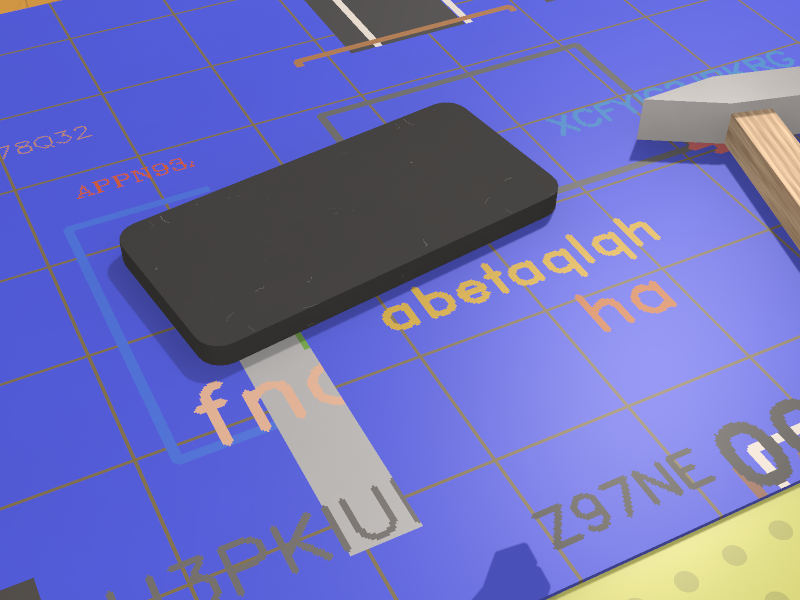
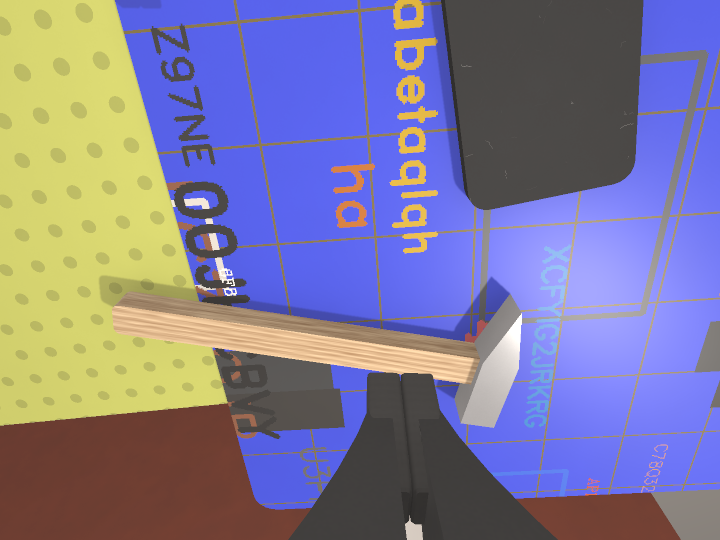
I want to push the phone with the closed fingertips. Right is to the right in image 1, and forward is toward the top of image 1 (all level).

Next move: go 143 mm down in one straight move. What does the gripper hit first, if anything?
The table
